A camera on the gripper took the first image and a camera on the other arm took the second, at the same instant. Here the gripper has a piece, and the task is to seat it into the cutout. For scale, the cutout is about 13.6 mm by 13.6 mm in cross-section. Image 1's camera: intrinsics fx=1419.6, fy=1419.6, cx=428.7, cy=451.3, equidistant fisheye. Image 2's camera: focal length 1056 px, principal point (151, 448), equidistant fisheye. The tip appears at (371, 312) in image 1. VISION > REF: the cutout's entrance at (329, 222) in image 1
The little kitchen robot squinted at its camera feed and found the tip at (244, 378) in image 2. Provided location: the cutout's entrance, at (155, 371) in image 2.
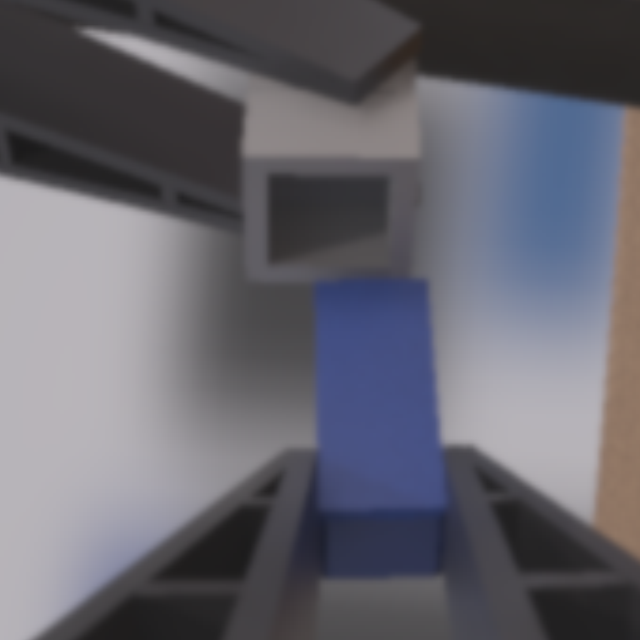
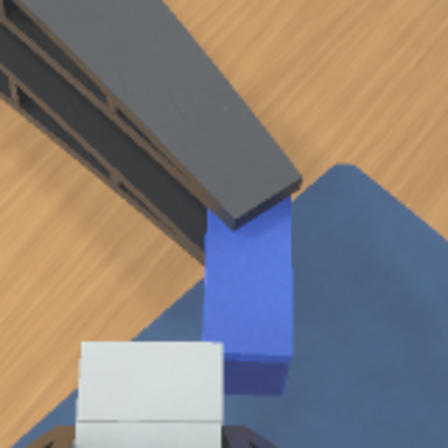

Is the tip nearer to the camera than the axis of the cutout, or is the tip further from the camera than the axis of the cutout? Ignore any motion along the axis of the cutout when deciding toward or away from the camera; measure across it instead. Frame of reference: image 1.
Further
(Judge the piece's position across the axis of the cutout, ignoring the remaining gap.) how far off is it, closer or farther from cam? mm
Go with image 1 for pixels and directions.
farther, 13 mm
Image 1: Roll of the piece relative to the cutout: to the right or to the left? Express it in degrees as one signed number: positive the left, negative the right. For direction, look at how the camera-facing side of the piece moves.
2.1
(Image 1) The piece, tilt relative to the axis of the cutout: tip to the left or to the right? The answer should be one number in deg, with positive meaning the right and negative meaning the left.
-1.2
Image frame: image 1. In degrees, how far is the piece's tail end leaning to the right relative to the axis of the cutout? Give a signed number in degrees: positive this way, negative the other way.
1.2
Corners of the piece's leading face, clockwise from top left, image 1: (321, 279), (420, 277), (417, 342), (323, 345)
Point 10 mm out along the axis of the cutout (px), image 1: (328, 287)
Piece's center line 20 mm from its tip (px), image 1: (377, 452)
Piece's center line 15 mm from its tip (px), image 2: (246, 289)
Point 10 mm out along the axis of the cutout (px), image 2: (157, 308)
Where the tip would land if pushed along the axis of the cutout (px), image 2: (244, 387)
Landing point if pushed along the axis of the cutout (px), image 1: (370, 302)
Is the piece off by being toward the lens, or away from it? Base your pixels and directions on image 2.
Away from the lens, 5 mm.
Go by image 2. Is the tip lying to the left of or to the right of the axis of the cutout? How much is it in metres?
0.013 m right
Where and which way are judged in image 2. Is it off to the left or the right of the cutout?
right
